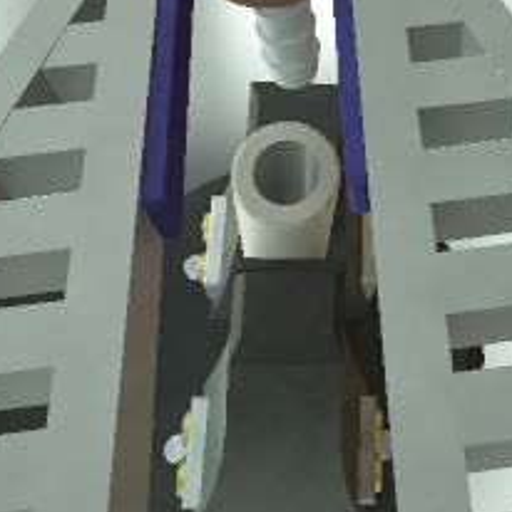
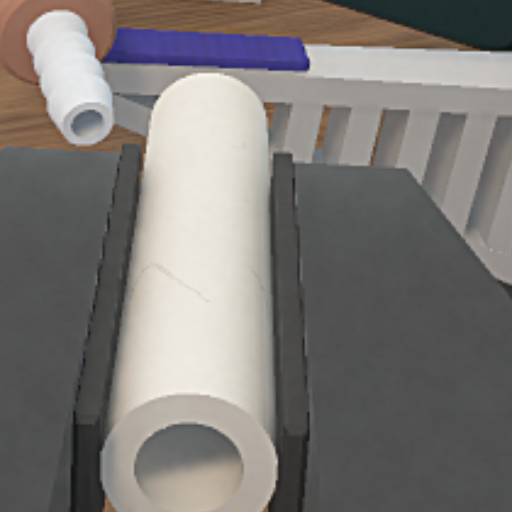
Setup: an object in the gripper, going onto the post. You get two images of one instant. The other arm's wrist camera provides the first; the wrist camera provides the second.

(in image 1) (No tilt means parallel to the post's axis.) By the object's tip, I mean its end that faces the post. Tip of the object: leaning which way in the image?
Right
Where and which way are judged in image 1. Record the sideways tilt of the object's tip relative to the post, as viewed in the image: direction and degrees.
Right, 4°
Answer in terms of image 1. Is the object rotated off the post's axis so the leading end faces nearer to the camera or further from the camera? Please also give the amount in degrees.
20° nearer
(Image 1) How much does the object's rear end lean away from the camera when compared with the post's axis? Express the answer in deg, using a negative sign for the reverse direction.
20
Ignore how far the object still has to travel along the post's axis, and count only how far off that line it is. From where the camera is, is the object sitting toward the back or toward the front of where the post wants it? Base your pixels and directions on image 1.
front
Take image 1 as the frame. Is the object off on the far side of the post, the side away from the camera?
No
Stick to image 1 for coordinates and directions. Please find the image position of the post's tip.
(295, 71)
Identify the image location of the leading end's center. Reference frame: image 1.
(286, 172)
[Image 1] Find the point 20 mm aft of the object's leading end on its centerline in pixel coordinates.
(285, 228)
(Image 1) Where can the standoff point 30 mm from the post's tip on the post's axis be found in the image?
(328, 245)
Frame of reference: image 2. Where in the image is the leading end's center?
(208, 124)
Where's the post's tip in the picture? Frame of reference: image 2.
(87, 123)
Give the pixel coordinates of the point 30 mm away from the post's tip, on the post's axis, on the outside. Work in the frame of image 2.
(188, 411)
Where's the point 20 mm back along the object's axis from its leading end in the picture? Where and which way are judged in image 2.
(200, 263)
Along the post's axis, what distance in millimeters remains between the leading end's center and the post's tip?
2.5 mm
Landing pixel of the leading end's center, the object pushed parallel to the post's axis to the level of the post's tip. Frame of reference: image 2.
(200, 107)
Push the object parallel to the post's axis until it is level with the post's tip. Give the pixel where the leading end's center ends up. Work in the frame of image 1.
(282, 155)
